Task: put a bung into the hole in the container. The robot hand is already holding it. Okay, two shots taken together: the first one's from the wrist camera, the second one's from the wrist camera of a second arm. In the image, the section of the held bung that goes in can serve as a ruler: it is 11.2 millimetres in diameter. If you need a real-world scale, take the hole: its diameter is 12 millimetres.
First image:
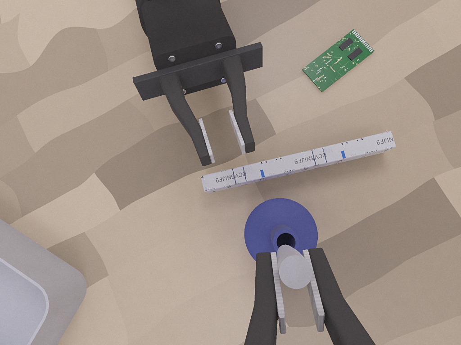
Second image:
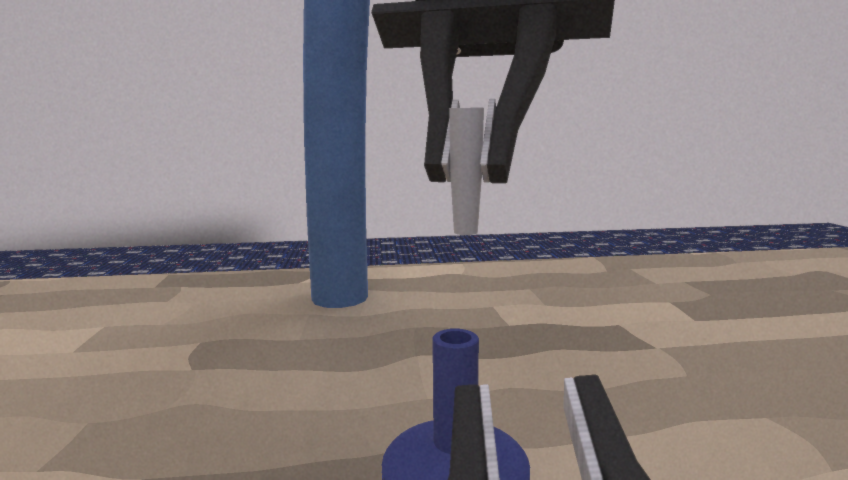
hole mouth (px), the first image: [286, 242]
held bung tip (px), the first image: [285, 253]
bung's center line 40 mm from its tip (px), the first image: [294, 270]
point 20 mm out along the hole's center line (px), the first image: [289, 246]
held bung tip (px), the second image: [465, 232]
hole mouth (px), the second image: [455, 337]
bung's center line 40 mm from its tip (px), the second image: [466, 118]
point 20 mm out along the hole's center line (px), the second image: [455, 287]
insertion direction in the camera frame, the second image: [0.01, 0.97, 0.23]
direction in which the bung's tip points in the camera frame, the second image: [0.01, 0.97, 0.23]
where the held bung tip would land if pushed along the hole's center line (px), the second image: [465, 337]
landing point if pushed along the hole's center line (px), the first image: [280, 243]
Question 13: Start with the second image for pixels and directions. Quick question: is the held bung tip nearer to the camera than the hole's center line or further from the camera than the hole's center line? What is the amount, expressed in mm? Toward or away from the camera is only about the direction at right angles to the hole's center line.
nearer, 0.4 mm
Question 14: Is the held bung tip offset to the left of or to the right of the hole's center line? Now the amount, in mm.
right, 3.6 mm
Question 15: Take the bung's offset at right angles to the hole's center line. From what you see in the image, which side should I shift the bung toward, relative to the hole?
The left
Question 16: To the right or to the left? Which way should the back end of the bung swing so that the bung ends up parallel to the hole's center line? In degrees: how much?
0.0°
